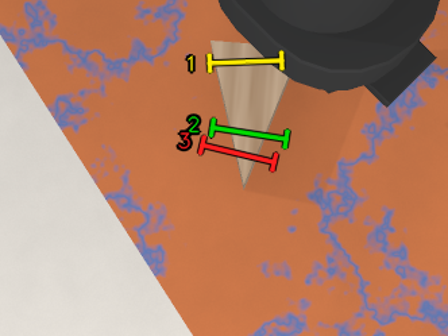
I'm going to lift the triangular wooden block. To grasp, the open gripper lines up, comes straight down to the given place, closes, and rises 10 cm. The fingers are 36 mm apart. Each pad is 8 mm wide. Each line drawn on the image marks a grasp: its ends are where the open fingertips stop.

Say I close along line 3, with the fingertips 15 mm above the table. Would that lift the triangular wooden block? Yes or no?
Yes
